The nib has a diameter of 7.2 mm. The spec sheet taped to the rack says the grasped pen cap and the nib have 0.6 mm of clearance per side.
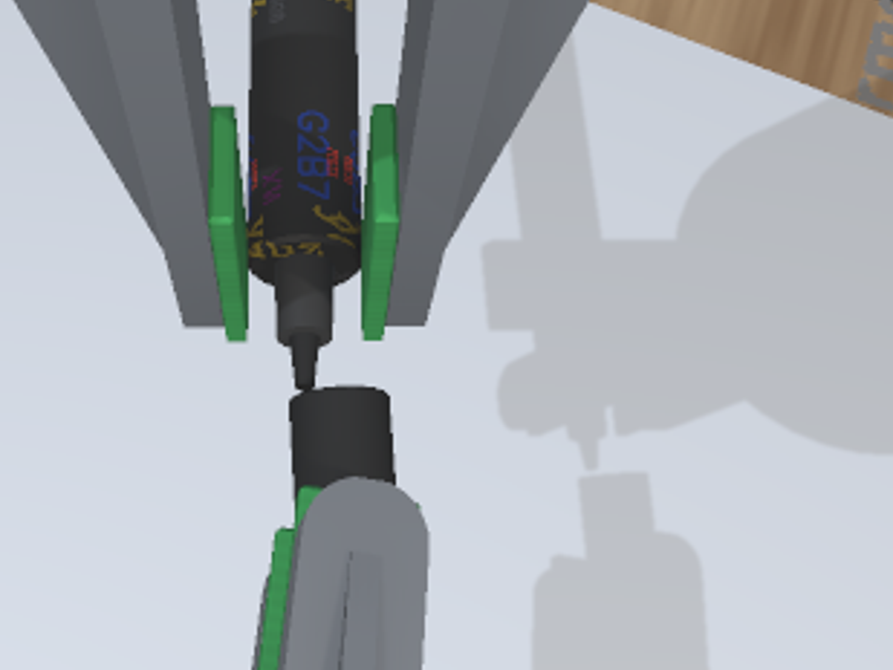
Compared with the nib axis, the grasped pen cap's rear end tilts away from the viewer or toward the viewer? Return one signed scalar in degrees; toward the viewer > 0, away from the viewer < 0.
-9
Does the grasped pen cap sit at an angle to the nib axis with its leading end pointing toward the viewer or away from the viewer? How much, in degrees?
9° toward
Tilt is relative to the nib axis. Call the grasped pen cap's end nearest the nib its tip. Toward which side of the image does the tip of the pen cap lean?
Left
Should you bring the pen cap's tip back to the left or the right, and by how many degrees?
The right, 3°
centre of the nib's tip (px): [304, 387]
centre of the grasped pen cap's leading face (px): [338, 397]
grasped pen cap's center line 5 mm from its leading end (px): [341, 440]
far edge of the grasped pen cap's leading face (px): [337, 408]
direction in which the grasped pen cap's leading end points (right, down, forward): [-0.06, -0.96, 0.26]
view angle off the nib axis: 68°
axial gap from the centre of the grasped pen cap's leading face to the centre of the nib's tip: 1 mm
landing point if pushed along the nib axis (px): [338, 388]
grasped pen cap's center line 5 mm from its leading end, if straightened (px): [339, 438]
